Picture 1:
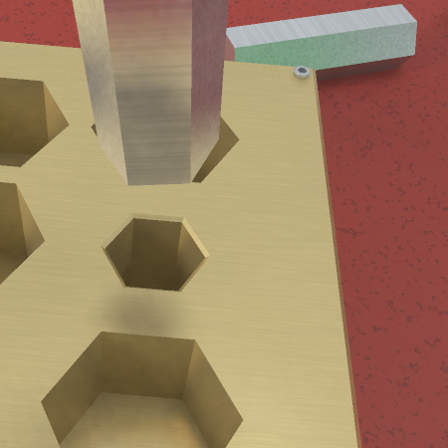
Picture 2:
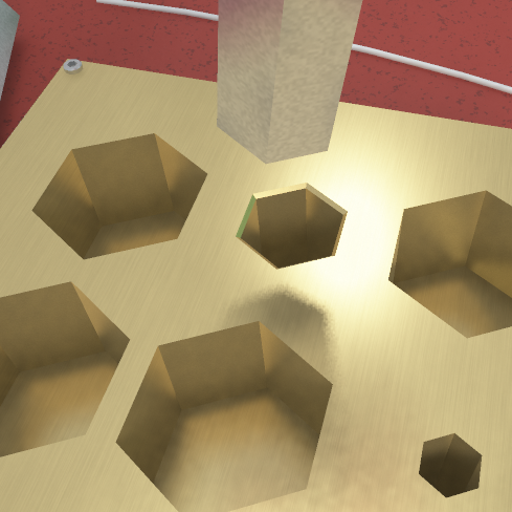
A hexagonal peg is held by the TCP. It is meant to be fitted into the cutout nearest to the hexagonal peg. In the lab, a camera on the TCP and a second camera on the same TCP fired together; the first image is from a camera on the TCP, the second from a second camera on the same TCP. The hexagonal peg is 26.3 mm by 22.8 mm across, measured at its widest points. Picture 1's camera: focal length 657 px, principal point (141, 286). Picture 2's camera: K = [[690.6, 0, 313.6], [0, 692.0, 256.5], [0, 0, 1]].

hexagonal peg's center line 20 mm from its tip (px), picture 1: (154, 74)
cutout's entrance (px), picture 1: (155, 250)
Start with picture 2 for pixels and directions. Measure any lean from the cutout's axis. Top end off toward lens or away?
toward
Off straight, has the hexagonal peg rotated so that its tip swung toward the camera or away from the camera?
Away from the camera
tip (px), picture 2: (278, 114)
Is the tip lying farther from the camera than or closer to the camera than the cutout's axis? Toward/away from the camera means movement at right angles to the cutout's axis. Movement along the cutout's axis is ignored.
closer
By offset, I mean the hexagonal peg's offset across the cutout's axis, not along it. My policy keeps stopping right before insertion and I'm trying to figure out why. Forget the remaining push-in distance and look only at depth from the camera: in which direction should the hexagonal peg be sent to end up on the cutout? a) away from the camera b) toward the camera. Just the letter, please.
a
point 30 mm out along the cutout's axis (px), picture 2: (288, 133)
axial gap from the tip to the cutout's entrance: 36.4 mm
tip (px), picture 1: (158, 141)
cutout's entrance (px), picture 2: (292, 223)
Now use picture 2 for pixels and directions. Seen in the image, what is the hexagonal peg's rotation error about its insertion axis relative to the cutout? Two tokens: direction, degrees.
anticlockwise 4.5
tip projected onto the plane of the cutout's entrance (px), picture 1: (149, 246)
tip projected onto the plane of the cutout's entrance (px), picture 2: (285, 227)
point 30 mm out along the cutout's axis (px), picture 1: (163, 168)
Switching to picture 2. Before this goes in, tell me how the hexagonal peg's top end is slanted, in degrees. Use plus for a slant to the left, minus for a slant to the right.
-7.2°
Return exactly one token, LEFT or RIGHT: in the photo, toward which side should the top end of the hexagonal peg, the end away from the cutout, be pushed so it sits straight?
LEFT
